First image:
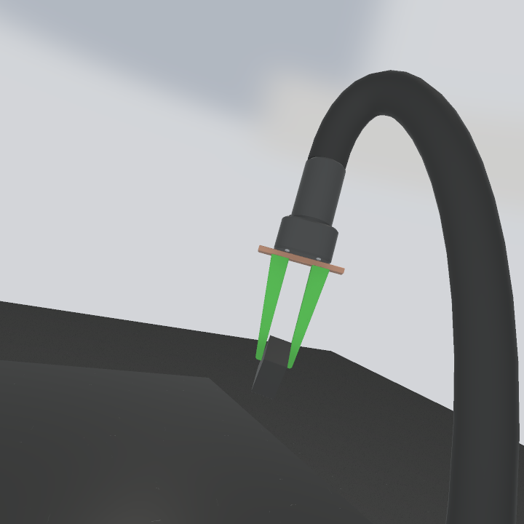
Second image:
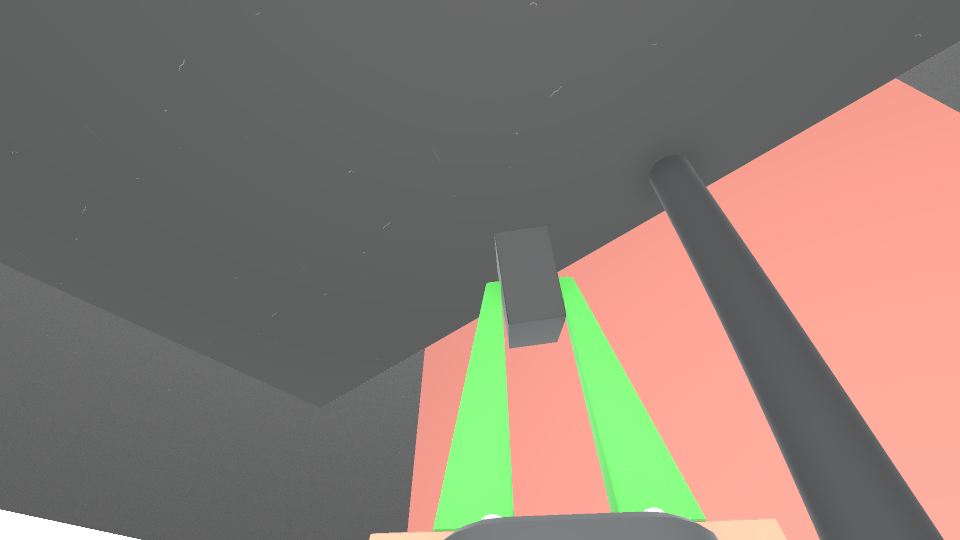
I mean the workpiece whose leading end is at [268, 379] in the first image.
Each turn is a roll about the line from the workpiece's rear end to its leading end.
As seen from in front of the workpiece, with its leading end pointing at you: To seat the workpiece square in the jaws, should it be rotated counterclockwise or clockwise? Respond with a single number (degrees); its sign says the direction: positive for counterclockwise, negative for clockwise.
+4.6

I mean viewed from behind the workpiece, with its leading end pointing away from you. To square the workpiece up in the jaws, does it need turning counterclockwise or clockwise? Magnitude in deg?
clockwise, 4.6°

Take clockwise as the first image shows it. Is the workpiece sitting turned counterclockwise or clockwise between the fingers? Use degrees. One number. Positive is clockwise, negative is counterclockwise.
+4.6

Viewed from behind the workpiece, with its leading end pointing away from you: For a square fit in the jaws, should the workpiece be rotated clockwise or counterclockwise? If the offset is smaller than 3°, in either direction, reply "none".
clockwise
